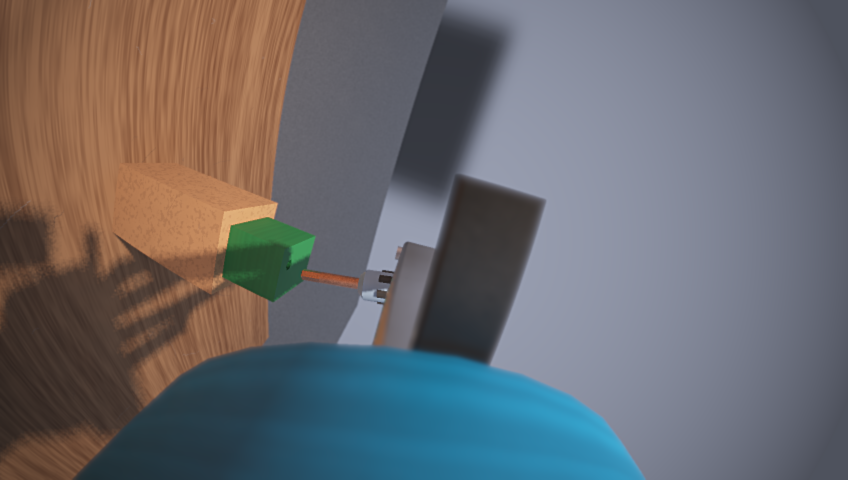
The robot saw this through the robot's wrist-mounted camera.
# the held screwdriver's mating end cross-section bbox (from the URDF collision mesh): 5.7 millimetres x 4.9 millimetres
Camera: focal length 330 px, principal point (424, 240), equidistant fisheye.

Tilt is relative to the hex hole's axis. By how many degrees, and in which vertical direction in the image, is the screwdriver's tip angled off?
12° down
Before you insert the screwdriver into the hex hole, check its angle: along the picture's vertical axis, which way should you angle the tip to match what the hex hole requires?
Up
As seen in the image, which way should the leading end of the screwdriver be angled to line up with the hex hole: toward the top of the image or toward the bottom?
top
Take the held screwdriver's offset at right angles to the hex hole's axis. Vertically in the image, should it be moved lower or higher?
Higher
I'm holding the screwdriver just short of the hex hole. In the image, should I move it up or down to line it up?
up
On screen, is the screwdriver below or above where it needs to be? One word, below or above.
below
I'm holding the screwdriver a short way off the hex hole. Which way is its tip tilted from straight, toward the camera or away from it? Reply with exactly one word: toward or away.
away
